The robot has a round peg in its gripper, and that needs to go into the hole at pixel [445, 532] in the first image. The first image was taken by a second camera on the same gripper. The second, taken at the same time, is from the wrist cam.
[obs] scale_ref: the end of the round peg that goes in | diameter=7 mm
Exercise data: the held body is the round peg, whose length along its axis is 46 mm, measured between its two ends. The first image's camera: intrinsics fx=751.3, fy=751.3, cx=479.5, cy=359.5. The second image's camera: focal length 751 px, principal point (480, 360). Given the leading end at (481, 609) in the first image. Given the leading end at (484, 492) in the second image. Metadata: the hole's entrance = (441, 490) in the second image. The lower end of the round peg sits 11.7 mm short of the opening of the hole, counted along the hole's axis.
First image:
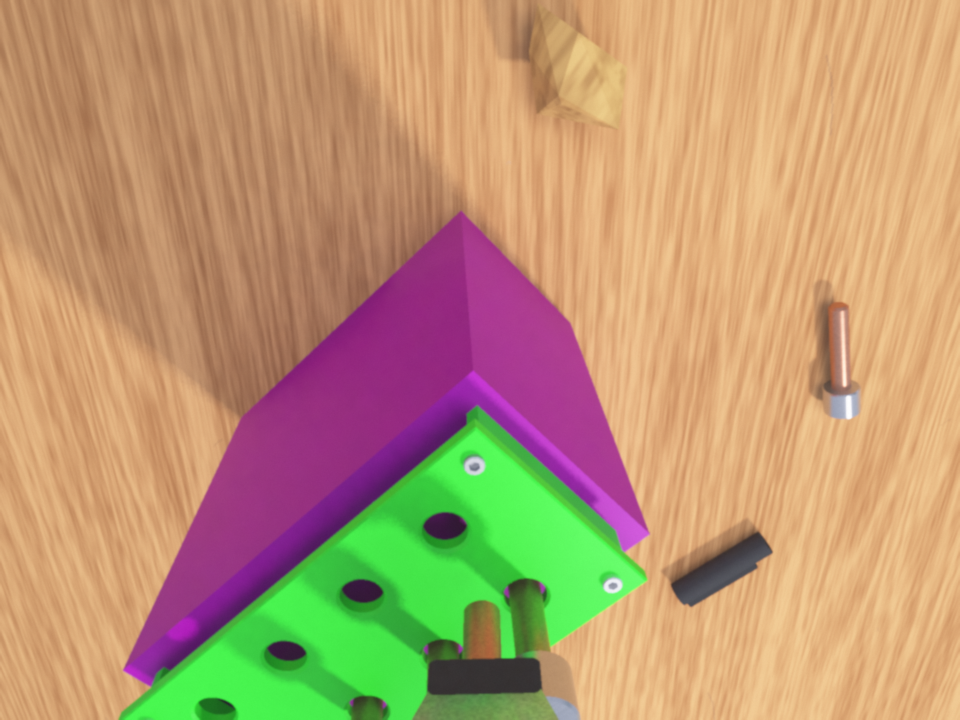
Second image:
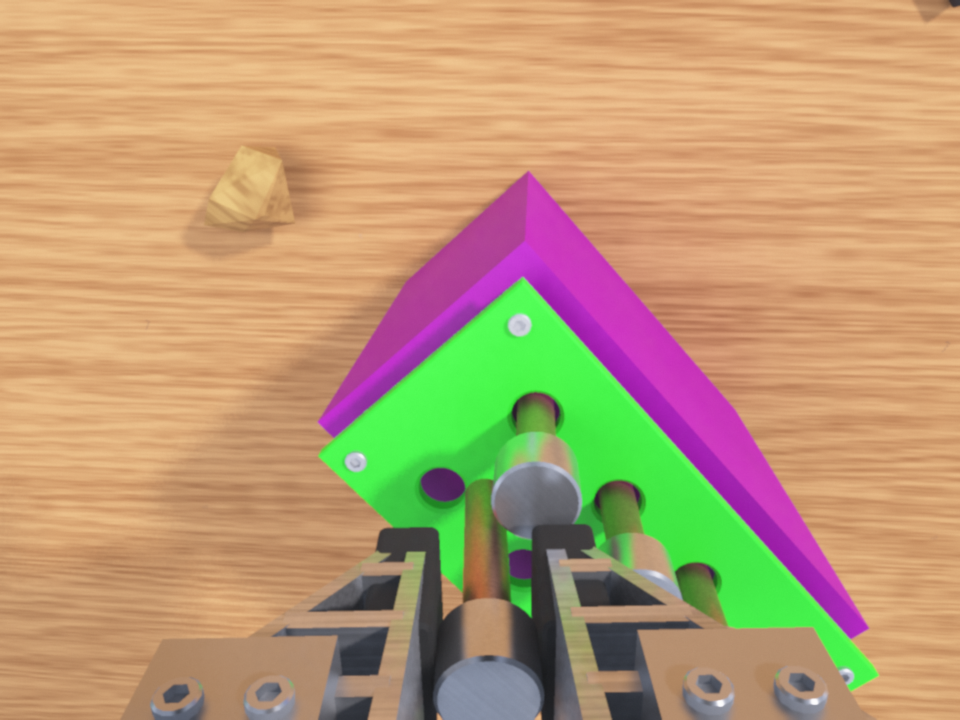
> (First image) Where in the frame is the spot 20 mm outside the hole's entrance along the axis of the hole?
(445, 607)
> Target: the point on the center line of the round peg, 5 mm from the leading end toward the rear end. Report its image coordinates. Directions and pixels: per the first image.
(481, 630)
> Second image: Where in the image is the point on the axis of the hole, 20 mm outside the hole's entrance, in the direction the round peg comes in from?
(428, 550)
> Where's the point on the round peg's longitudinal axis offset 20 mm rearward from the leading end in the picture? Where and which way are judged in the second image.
(486, 564)
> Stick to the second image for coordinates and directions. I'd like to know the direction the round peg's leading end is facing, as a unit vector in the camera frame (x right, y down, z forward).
[0.00, -0.39, 0.92]
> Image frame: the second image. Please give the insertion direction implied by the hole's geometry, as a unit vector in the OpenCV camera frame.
[0.07, -0.35, 0.94]
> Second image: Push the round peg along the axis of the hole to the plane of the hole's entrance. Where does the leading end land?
(488, 461)
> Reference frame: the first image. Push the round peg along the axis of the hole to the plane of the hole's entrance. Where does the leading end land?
(479, 566)
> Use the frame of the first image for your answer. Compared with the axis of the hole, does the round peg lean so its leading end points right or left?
right
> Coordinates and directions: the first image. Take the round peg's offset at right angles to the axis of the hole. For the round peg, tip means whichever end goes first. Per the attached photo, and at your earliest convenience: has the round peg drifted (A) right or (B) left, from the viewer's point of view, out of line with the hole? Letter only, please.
A
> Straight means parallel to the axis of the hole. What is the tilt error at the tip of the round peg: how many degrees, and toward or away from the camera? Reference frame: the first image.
4° toward the camera
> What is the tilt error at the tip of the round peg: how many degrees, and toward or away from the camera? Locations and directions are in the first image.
4° toward the camera
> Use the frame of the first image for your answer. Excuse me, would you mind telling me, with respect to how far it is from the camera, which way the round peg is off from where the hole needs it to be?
Too far from the camera
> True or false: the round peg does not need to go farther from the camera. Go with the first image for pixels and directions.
True
